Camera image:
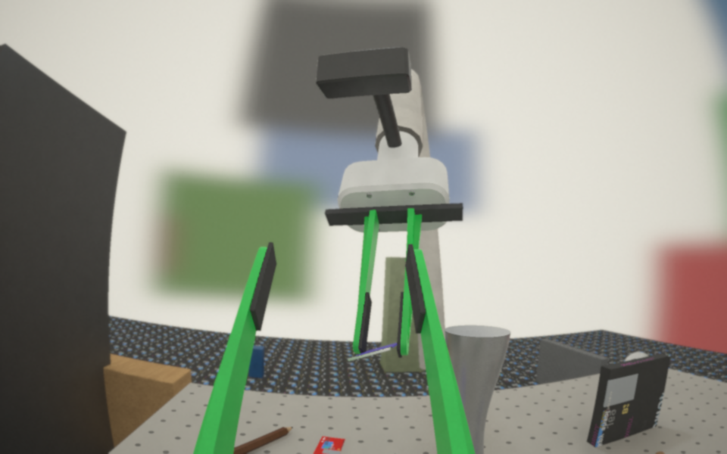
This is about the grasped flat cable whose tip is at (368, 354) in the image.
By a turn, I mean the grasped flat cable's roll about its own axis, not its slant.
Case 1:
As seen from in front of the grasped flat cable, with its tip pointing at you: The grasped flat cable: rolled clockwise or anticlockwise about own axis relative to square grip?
anticlockwise
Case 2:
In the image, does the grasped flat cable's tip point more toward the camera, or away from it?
toward
